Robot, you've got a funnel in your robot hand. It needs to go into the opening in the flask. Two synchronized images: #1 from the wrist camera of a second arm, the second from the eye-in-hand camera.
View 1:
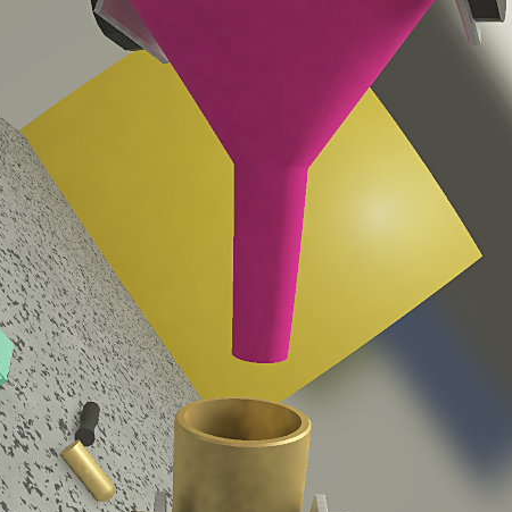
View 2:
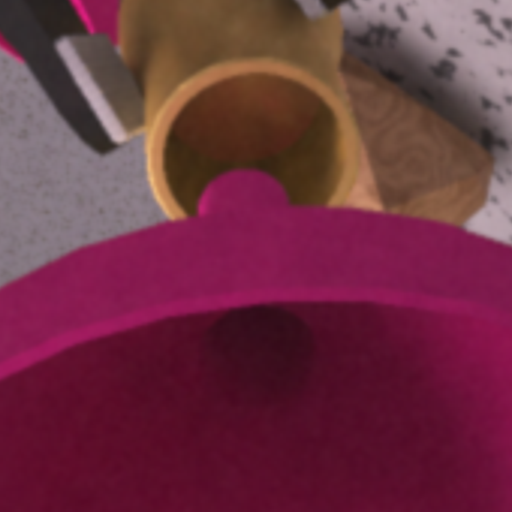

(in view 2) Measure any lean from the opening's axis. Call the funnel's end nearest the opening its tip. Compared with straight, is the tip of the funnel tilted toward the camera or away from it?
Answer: The tip is tilted 3° away from the camera.

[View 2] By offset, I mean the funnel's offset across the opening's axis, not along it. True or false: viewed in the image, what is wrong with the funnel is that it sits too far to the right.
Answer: False

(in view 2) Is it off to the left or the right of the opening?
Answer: left

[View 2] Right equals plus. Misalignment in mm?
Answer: -2.1 mm
